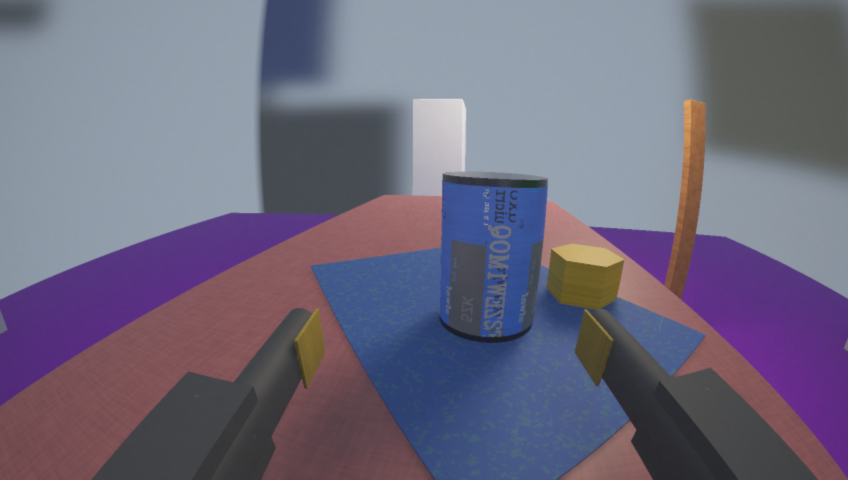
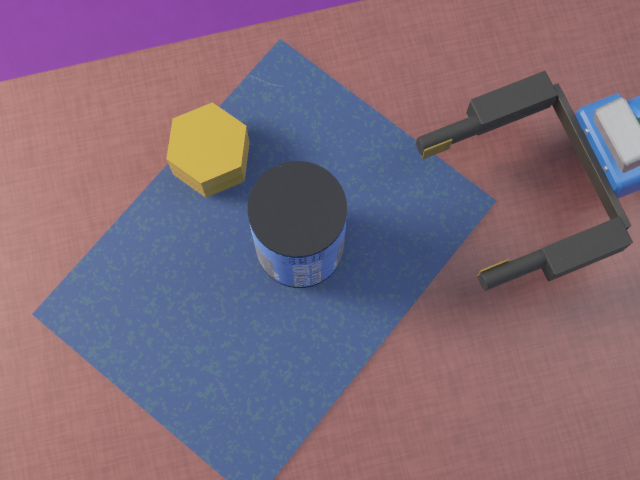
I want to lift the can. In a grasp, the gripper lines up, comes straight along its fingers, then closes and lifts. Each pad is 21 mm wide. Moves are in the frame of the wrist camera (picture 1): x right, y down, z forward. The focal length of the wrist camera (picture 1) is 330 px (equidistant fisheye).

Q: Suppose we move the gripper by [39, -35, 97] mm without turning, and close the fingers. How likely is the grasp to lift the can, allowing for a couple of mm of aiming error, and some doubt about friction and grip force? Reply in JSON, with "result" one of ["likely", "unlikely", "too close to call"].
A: {"result": "too close to call"}
